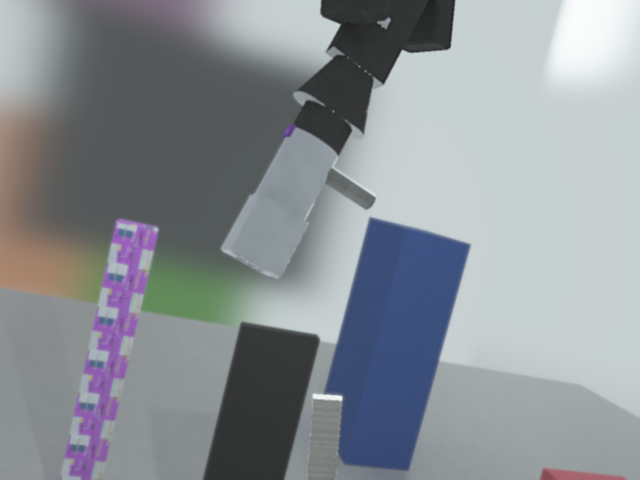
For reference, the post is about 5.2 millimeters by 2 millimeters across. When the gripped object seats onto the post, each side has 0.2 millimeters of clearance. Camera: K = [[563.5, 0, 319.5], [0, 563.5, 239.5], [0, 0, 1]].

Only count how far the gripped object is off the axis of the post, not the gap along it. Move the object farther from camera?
Yes
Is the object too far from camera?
No
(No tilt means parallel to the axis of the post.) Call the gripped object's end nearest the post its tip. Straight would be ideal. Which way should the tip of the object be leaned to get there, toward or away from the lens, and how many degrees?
Away from the lens, 16°
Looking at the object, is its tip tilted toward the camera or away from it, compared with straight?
toward
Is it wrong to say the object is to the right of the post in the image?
Yes
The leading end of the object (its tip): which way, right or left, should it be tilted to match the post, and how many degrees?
Right, 23°
